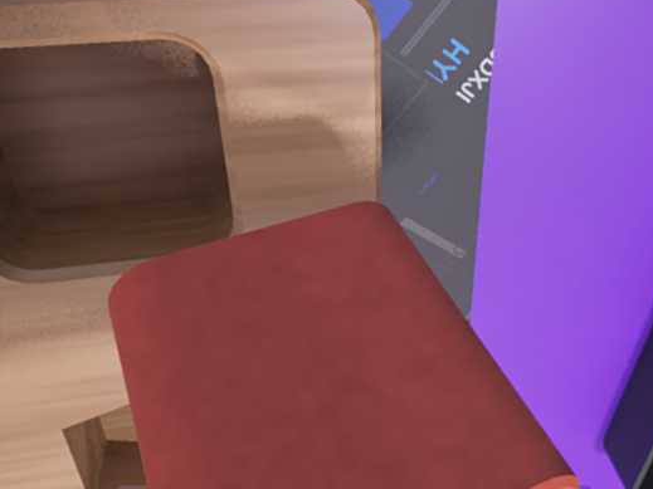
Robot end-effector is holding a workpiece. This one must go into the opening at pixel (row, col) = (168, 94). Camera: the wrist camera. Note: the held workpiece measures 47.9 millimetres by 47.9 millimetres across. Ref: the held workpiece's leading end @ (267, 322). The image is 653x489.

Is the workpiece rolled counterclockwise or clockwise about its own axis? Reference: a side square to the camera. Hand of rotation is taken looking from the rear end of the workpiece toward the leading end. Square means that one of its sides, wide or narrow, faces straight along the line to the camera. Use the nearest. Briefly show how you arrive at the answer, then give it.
Across its leading end, its midline runs from (134, 367) to (384, 284)
Square to the camera, that would run from (141, 381) to (382, 269)
So it's rolled about 11° clockwise
Answer: clockwise
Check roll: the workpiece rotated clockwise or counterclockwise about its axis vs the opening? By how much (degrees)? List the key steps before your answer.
Across its leading end, its midline runs from (134, 367) to (384, 284)
Matched to the opening, that would run from (134, 367) to (384, 284)
So it's rolled about 0°
Answer: 0°
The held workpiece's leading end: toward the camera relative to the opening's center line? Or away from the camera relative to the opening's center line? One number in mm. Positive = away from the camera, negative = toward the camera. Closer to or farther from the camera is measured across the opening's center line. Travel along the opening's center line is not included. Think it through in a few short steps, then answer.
Leading end at (267, 322), opening at (94, 168)
Gap along the axis ≈ 29.5 mm
Pushed straight in, it lands at (263, 228)
Its miss has a component of 41.6 px away from the camera
Scale that way ≈ 4.11 px/mm
Offset = 41.6 / 4.11 = 10.1 mm
Answer: +10.1
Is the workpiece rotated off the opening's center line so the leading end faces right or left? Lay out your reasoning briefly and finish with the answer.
Leading end at (267, 322)
30 mm back along its center line: (330, 467)
If it were straight, that would be at (275, 466)
The difference has a component of 58.3 px right
At about 6.75 px/mm, that's 58.3 / 6.75 = 8.6 mm
Its rear end leans asin(8.6 / 30) = 17° that way, so its leading end points left
Answer: left
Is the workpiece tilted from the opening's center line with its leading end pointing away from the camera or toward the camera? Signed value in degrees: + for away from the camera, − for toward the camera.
-4
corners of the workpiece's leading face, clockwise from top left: (103, 272), (389, 192), (380, 357), (158, 440)
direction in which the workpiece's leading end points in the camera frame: [-0.44, -0.59, 0.67]
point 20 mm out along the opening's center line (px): (74, 228)
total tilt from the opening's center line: 17°
